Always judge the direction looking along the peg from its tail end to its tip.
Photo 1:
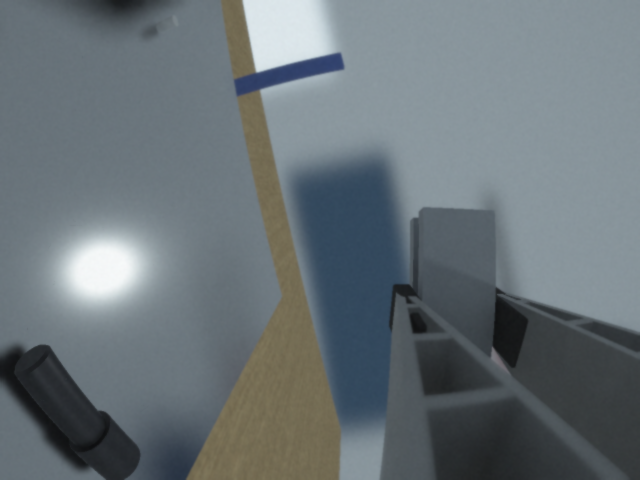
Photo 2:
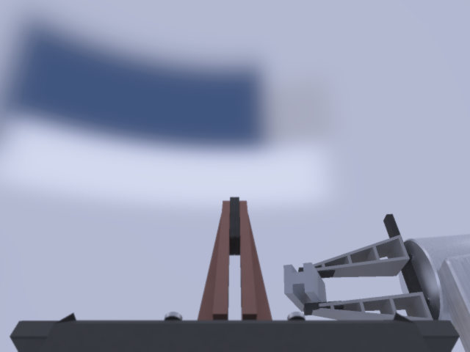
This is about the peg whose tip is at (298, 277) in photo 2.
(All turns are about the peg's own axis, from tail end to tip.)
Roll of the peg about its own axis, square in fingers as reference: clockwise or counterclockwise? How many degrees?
counterclockwise, 6.0 degrees

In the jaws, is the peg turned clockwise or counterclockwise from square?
counterclockwise
